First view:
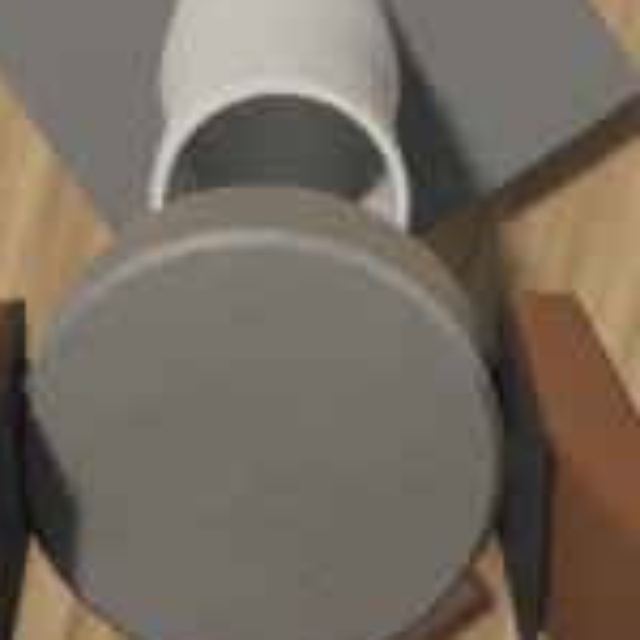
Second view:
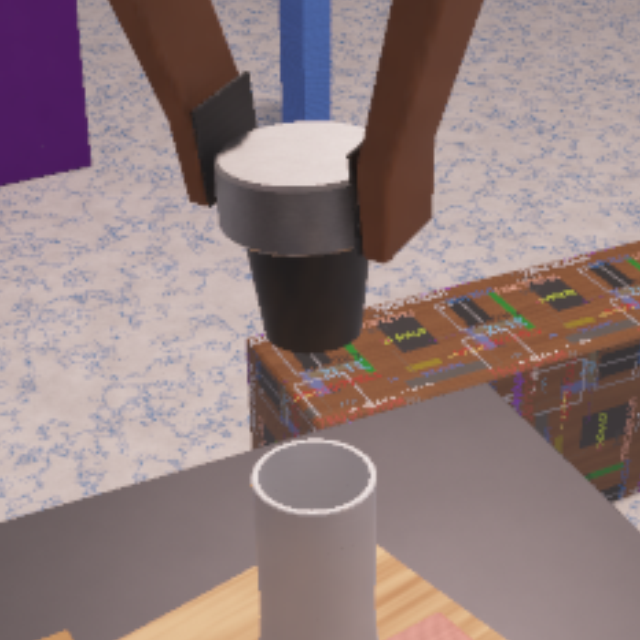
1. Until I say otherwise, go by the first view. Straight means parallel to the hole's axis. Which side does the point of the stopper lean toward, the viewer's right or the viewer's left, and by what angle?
The viewer's right, 2°
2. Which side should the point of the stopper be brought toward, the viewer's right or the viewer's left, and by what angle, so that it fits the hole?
The viewer's left, 2°
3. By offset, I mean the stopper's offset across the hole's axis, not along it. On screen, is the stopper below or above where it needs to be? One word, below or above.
above
